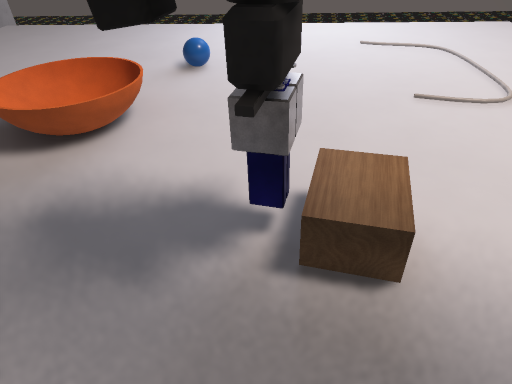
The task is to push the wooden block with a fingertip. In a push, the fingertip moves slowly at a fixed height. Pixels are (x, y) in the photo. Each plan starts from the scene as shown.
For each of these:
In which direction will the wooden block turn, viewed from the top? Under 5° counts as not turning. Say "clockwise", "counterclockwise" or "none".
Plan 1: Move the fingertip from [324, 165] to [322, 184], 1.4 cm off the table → counterclockwise
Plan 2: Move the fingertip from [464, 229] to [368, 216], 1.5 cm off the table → none
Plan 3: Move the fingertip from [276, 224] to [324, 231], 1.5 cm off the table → counterclockwise
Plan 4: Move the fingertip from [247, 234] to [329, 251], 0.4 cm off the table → counterclockwise
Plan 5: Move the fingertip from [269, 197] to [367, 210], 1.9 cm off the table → none
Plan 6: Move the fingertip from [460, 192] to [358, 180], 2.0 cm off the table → counterclockwise
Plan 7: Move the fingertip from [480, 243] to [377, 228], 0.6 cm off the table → none
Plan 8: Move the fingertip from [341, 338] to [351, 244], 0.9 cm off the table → none
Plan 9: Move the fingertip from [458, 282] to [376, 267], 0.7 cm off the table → clockwise
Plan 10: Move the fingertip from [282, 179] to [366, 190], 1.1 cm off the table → clockwise
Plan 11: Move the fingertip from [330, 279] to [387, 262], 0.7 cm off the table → counterclockwise
